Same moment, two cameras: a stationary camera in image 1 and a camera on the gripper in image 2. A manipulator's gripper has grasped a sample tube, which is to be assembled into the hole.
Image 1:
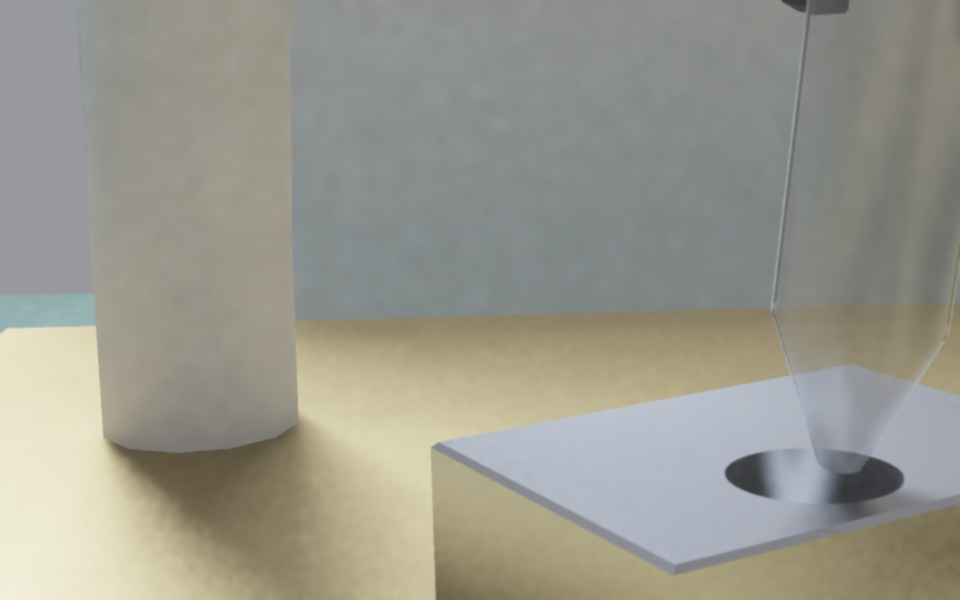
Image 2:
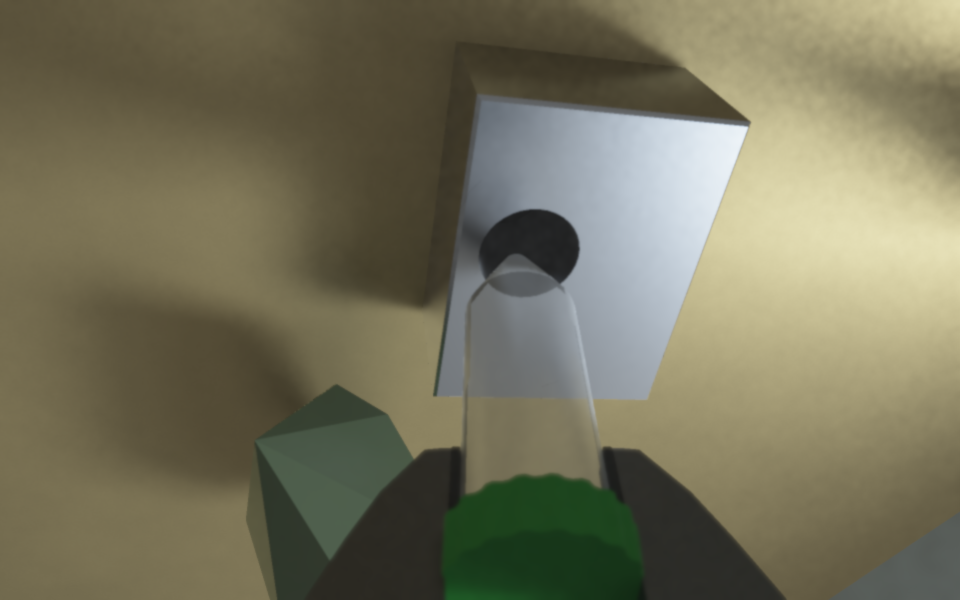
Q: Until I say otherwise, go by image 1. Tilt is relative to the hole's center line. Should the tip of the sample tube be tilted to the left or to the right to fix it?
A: The tip should be tilted to the right.
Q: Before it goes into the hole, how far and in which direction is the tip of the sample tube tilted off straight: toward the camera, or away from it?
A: 5.1° away from the camera
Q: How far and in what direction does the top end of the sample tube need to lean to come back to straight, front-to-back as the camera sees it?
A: 5.1° away from the camera
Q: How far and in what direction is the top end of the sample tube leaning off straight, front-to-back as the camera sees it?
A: 5.1° toward the camera
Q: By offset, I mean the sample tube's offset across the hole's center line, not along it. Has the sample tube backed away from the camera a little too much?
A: No
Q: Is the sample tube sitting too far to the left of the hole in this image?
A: No
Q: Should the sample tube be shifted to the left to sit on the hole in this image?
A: Yes
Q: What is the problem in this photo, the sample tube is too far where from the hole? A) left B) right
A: B
